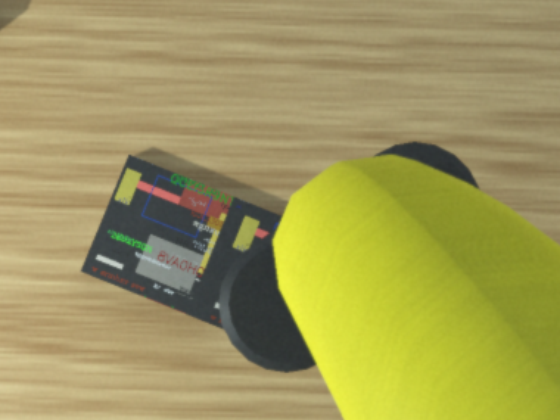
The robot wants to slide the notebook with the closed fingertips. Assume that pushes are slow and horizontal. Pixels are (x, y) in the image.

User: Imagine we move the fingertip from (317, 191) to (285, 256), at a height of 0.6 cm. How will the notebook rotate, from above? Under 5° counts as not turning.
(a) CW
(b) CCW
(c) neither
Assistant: a
